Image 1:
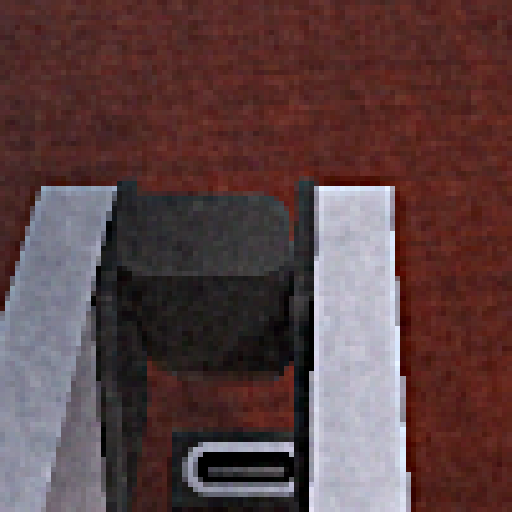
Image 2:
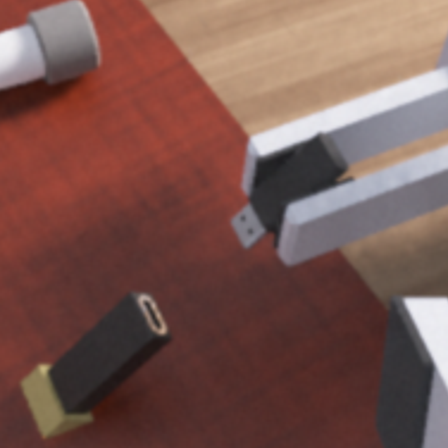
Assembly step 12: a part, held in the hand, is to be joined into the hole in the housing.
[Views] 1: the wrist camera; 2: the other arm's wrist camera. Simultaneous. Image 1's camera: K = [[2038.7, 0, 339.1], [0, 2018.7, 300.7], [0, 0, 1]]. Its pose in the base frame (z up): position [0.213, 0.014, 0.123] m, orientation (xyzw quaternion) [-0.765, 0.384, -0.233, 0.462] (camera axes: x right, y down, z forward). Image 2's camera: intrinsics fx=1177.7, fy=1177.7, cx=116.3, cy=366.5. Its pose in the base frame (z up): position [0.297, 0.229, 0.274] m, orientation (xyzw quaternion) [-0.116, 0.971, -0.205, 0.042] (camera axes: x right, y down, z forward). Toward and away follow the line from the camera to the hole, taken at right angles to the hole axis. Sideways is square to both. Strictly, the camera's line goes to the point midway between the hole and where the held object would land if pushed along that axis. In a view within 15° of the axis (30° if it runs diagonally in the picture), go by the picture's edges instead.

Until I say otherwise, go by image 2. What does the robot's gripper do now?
It's lined up and straight, so slide it straight in.
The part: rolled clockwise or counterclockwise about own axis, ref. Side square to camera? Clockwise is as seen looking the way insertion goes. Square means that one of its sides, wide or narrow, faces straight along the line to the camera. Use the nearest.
Clockwise
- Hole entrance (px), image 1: (245, 468)
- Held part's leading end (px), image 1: (228, 368)
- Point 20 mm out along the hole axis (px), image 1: (234, 406)
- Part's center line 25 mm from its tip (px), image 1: (207, 253)
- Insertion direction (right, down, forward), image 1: [0.00, 0.32, 0.95]
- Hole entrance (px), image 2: (152, 314)
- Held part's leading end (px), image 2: (239, 235)
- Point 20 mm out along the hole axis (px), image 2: (208, 263)
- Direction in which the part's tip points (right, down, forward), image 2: [-0.62, 0.55, 0.57]
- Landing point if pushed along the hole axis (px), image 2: (152, 314)
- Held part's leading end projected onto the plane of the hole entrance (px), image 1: (246, 468)
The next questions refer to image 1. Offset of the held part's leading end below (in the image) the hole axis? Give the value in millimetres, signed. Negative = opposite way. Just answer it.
0.0
